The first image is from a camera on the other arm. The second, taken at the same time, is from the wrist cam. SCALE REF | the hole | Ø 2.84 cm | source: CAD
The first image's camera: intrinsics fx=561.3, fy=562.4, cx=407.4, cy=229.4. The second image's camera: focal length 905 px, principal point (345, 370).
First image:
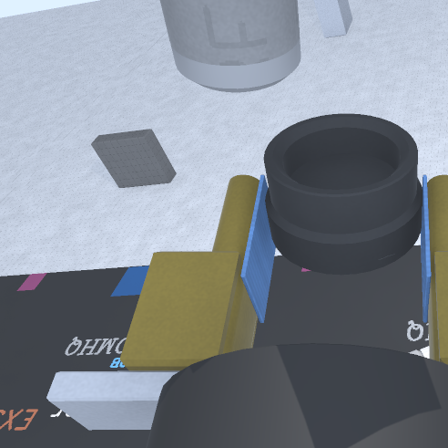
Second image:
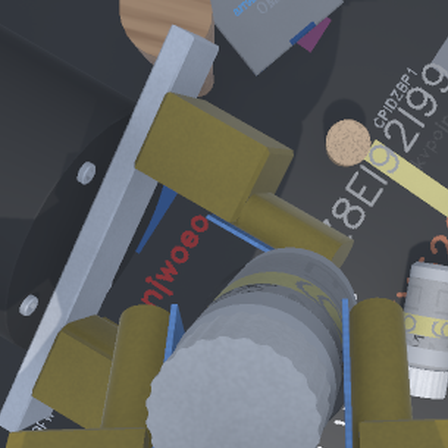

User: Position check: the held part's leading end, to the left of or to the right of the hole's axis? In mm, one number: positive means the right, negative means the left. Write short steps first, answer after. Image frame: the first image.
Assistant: Leading end at (240, 65), hole at (341, 149)
Gap along the axis ≈ 22.5 mm
Pushed straight in, it lands at (258, 157)
Its miss has a component of 83.6 px to the left
Scale that way ≈ 4.28 px/mm
Offset = 83.6 / 4.28 = 19.5 mm
Final answer: -19.5
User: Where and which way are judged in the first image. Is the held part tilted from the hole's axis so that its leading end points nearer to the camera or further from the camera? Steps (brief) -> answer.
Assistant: If it were straight, the held part would be seen about 67° from end-on
It's seen about 62° from end-on
Its tail end leans 67 - 62 = 5° nearer to the camera, so its leading end points further from the camera
Final answer: further
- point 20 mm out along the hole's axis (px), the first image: (335, 70)
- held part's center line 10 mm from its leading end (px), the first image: (233, 19)
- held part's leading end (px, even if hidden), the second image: (293, 309)
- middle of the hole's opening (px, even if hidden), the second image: (272, 365)
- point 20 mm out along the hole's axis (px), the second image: (265, 395)
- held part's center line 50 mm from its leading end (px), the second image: (243, 402)
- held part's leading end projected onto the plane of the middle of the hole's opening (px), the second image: (298, 283)
